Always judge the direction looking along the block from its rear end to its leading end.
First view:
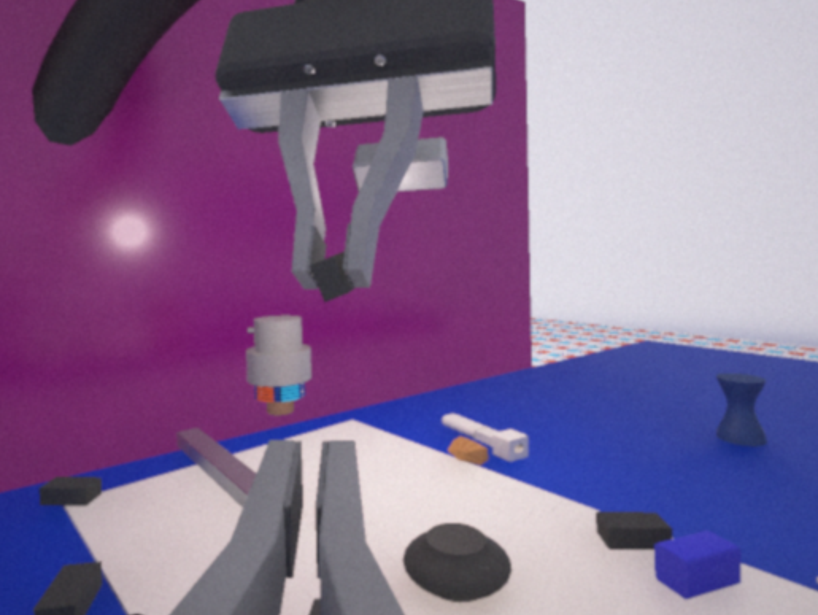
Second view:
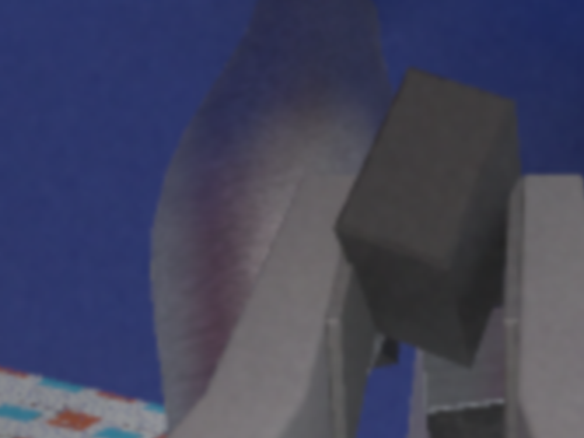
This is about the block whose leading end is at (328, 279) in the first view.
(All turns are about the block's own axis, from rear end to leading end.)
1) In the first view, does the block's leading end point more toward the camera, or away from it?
Toward
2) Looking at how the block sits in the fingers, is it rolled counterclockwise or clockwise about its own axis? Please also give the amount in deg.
20° clockwise
